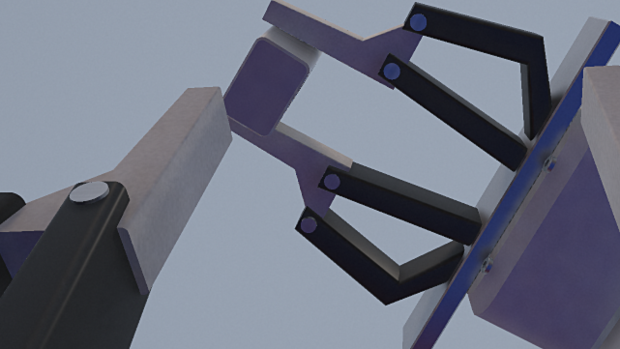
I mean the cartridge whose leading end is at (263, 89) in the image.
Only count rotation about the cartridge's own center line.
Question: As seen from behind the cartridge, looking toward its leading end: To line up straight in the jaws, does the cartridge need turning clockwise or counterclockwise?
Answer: clockwise

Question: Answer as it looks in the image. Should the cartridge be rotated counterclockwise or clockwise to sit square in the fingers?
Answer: counterclockwise

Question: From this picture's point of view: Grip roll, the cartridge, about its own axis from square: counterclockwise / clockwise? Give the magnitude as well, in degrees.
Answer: 4 degrees clockwise

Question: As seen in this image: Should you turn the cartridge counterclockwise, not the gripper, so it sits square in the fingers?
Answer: yes
